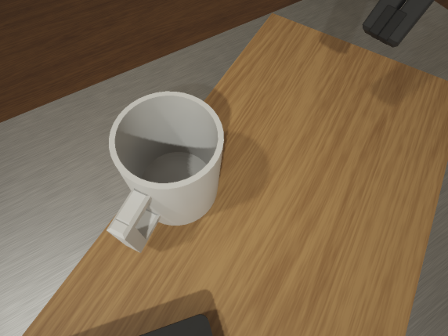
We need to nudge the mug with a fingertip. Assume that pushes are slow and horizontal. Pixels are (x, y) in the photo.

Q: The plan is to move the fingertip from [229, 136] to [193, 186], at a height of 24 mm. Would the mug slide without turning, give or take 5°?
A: No
